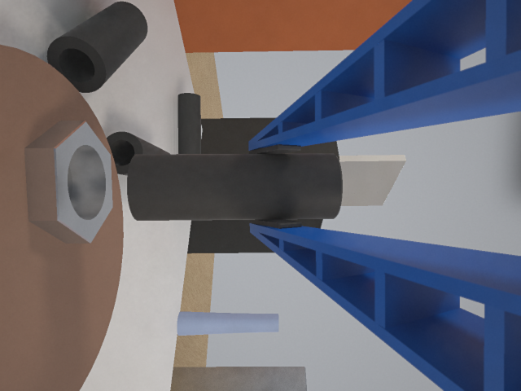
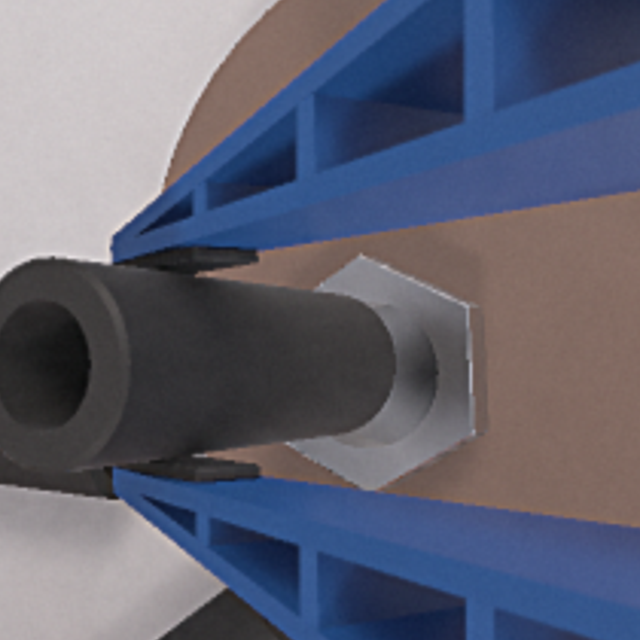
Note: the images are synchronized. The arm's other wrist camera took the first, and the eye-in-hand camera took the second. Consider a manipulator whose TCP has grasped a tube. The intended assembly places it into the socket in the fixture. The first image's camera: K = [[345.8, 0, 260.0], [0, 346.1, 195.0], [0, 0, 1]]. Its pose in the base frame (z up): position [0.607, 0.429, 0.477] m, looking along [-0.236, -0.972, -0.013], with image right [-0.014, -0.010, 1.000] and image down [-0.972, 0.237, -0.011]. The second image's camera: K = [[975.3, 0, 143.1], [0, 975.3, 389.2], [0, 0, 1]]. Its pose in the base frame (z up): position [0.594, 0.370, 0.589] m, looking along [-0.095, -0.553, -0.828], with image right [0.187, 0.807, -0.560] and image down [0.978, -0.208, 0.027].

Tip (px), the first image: (138, 187)
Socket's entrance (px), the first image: (88, 182)
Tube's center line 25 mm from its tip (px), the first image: (205, 187)
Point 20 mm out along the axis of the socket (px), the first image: (141, 182)
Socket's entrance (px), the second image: (364, 375)
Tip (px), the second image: (328, 364)
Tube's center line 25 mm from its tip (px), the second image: (255, 364)
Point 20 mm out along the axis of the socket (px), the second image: (321, 376)
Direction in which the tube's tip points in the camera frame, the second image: [0.60, -0.02, 0.80]
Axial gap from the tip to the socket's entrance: 19.1 mm
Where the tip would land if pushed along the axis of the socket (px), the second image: (368, 364)
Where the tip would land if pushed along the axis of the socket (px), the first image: (87, 188)

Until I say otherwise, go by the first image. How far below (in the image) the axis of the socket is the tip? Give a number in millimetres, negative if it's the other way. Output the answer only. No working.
2.1

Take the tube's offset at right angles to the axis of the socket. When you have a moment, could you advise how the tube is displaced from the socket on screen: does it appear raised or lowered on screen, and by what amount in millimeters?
Lowered, 2.1 mm

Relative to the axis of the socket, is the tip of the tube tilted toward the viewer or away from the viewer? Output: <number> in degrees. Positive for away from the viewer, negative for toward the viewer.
-2

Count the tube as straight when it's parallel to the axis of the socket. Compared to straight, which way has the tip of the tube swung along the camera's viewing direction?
Toward the camera

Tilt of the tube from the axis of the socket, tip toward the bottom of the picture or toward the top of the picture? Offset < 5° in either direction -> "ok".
ok

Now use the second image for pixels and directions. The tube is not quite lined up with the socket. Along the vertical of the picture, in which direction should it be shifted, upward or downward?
Downward

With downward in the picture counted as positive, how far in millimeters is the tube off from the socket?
-2.1 mm
